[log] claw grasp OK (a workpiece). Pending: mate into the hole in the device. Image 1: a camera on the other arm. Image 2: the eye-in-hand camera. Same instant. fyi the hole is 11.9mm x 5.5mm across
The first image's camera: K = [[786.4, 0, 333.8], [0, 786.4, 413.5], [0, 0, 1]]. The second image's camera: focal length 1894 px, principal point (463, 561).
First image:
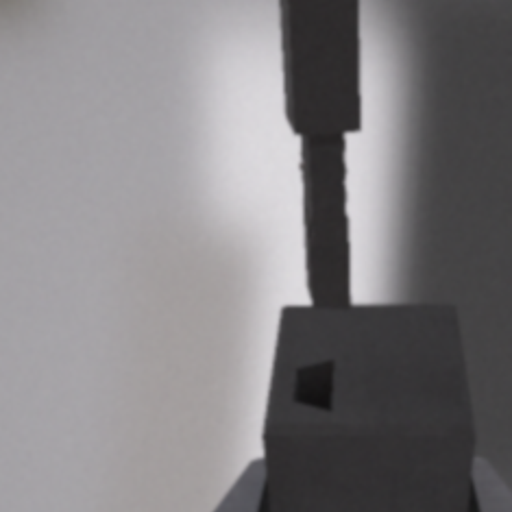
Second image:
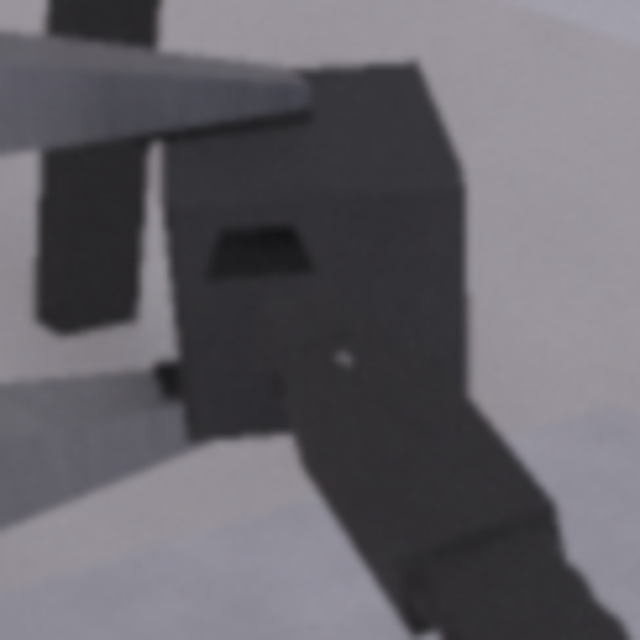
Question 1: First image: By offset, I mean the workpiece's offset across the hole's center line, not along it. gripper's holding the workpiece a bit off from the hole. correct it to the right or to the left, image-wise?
to the left
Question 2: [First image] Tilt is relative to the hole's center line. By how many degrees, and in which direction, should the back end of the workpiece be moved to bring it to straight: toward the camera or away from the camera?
12°, toward the camera
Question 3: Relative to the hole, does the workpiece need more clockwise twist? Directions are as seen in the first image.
Yes.
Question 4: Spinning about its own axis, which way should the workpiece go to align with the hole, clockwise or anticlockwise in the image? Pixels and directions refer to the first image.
It should go clockwise.
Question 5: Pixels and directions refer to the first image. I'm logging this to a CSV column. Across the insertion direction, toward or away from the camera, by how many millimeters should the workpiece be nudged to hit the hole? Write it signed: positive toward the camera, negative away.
3
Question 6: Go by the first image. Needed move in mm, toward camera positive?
3 mm
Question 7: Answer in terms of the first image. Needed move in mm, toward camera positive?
3 mm
